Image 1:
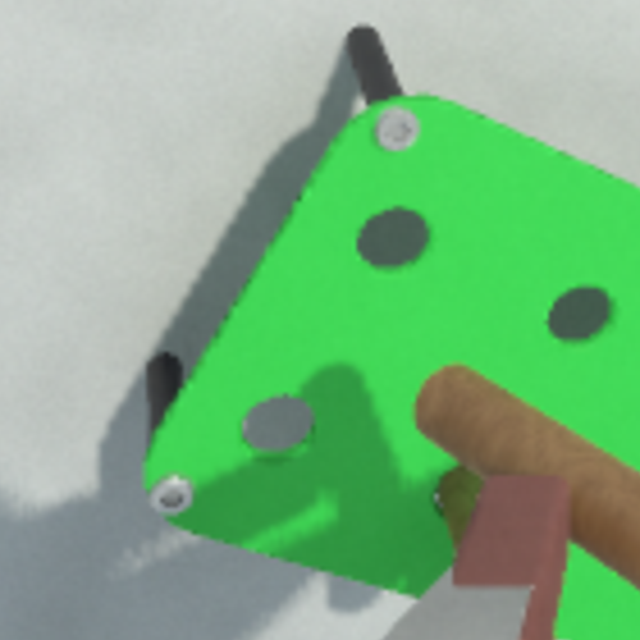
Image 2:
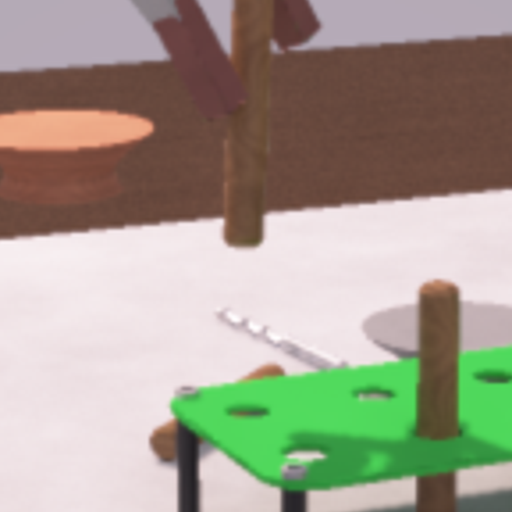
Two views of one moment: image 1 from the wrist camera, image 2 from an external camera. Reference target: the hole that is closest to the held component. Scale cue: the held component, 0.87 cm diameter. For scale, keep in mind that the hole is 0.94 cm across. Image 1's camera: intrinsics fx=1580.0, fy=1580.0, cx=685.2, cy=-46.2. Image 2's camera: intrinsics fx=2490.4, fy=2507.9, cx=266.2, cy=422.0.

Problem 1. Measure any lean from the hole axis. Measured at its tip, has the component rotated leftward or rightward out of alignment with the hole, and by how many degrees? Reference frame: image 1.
Leftward, 21°

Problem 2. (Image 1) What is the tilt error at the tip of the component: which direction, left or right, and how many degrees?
Left, 21°

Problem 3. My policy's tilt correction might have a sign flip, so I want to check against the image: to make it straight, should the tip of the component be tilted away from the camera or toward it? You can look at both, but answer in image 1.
The tip should be tilted toward the camera.

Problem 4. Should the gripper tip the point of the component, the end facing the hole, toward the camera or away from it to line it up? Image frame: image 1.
Toward the camera
